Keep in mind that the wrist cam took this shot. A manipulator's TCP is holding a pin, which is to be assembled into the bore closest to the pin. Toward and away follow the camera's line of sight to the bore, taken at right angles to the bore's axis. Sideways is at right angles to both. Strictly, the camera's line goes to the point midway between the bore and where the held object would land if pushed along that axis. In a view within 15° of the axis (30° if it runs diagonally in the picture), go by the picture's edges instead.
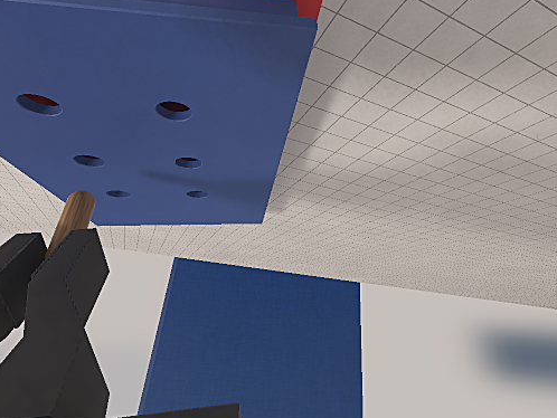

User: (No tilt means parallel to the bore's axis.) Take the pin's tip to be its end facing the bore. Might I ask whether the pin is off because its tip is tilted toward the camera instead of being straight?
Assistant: No
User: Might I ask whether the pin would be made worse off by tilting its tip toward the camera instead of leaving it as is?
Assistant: No
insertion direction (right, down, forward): [-0.06, -0.89, 0.45]
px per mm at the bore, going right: 3.5
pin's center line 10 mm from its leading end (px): [75, 219]
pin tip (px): [85, 192]
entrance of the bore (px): [89, 161]
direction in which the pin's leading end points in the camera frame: [-0.10, -0.78, 0.62]
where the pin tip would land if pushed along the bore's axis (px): [92, 161]
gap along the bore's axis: 11.0 mm
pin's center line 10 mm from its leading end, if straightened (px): [77, 222]
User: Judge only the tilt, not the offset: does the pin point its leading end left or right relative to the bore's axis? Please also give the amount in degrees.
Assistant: right, 5 degrees
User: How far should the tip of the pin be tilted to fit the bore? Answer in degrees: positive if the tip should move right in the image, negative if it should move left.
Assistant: -5°
